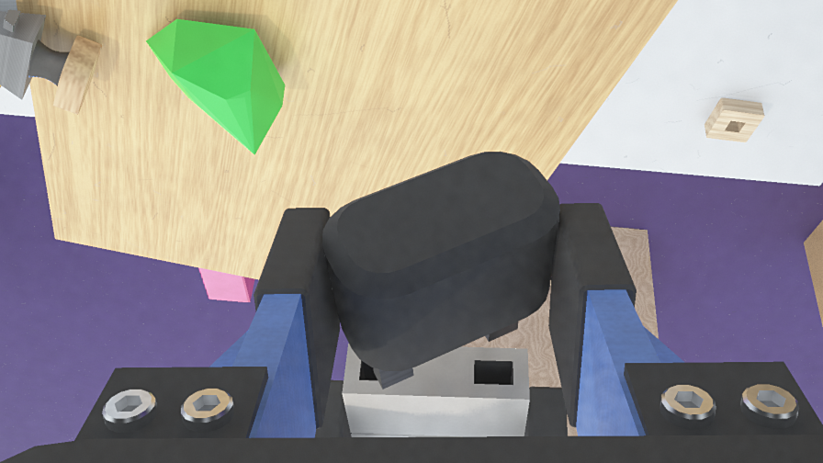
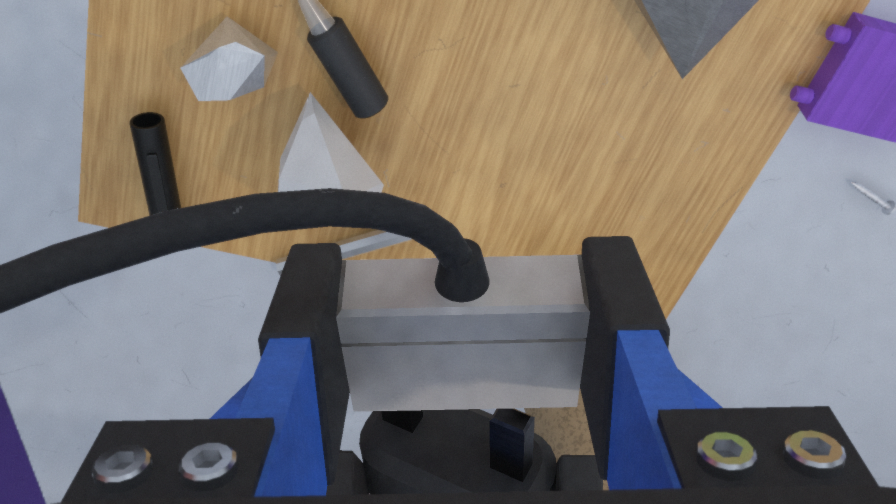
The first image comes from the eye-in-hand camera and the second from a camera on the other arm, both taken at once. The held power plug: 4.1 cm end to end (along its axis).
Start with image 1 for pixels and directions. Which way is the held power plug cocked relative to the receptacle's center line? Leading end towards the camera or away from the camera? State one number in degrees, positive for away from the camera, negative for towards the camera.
1
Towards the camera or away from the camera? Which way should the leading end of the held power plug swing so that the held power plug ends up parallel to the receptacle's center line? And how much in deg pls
Towards, 1°
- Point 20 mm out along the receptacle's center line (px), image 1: (434, 312)
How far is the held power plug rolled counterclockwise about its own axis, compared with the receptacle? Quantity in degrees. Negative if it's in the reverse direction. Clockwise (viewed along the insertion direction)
29
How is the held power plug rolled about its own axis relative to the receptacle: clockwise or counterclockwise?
Counterclockwise
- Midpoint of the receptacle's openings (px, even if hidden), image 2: (464, 380)
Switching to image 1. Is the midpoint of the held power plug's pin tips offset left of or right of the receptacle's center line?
Right
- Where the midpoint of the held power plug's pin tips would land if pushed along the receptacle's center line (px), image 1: (447, 365)
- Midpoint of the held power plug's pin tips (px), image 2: (452, 392)
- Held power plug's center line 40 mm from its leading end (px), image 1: (441, 214)
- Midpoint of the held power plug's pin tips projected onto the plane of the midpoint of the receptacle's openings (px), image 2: (451, 374)
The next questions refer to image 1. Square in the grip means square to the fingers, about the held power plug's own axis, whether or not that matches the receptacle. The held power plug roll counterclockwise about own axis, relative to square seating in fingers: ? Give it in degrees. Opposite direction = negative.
26
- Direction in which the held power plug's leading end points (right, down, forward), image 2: [-0.04, -0.70, -0.71]
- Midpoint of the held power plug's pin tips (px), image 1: (446, 351)
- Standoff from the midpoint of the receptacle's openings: 5.0 mm
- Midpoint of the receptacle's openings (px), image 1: (436, 370)
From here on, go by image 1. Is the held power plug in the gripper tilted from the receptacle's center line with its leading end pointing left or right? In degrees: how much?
Right, 1°
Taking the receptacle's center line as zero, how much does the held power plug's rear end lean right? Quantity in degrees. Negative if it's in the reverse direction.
-1
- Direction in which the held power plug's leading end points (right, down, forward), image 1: [0.05, 0.63, 0.78]
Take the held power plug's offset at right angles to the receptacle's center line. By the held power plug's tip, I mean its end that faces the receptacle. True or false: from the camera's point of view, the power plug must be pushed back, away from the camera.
False
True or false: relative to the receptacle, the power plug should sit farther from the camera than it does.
False
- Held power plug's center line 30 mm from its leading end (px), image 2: (458, 484)
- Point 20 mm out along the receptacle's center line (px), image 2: (465, 446)
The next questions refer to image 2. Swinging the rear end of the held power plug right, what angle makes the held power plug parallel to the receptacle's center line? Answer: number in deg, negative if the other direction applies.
-1
